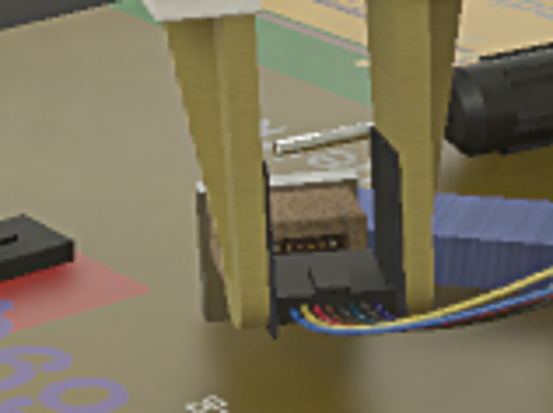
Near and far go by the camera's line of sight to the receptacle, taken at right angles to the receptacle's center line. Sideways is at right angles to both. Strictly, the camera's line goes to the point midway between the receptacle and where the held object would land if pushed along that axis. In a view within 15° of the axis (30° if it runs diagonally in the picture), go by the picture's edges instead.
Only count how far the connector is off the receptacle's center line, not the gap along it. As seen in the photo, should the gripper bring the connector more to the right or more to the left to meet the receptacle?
It should bring it more to the left.
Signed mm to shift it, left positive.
2.2 mm
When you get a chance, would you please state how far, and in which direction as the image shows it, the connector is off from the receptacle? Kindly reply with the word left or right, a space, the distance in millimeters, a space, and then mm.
right 2.2 mm
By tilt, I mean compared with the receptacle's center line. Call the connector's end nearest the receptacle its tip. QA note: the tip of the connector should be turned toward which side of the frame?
Left
